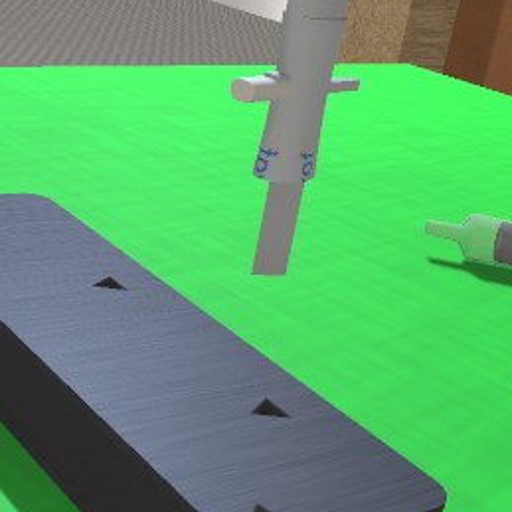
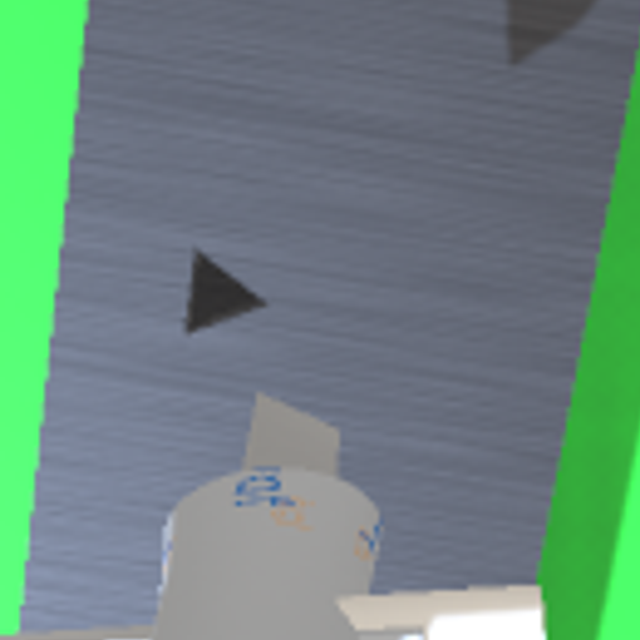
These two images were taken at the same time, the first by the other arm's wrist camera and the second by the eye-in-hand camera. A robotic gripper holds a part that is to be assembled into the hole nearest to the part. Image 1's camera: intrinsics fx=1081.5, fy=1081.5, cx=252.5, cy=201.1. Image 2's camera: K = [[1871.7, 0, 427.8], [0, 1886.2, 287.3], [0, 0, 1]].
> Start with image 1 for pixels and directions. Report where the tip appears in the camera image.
(264, 271)
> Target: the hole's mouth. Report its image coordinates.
(269, 409)
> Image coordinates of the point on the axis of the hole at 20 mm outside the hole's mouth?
(293, 303)
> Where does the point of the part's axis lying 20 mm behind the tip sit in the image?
(288, 153)
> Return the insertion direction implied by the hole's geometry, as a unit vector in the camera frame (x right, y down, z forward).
[-0.19, 0.94, 0.29]
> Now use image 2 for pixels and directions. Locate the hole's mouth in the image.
(216, 295)
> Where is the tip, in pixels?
(287, 431)
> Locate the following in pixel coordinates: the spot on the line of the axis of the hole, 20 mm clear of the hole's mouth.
(184, 378)
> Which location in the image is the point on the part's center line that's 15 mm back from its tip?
(274, 521)
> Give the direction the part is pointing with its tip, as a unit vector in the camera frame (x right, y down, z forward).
[-0.02, -0.27, 0.96]
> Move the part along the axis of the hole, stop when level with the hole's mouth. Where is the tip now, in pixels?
(311, 314)
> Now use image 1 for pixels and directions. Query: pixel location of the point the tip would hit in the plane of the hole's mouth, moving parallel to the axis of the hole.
(233, 416)
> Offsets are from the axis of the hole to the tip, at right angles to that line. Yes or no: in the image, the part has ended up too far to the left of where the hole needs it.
Yes
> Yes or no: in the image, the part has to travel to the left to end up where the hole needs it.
No
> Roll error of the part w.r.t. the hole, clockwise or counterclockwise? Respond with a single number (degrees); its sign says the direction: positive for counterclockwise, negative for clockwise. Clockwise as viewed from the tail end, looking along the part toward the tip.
12.5
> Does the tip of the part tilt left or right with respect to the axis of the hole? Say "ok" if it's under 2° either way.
ok
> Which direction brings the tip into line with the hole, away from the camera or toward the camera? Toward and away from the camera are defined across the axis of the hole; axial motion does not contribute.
Away
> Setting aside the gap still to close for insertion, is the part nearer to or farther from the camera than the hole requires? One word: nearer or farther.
nearer
